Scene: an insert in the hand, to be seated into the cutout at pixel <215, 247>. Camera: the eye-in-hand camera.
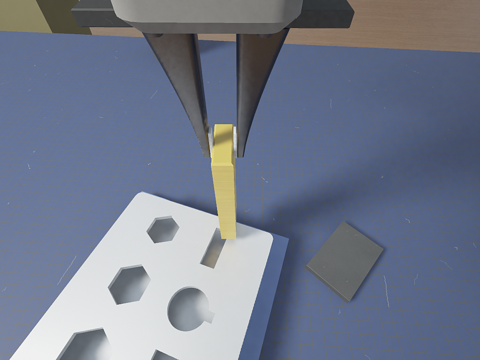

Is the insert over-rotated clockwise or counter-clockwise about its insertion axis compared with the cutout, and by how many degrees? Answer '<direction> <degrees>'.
counter-clockwise 20

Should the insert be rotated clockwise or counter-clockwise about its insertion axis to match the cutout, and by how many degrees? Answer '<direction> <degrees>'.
clockwise 20

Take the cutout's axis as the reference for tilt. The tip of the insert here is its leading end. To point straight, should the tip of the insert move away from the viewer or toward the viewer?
toward

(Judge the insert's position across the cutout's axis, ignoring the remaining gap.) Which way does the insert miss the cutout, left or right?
right

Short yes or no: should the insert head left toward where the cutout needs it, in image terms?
Yes

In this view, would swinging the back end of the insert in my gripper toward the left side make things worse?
Yes

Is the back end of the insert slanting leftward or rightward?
It slants leftward.

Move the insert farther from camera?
No
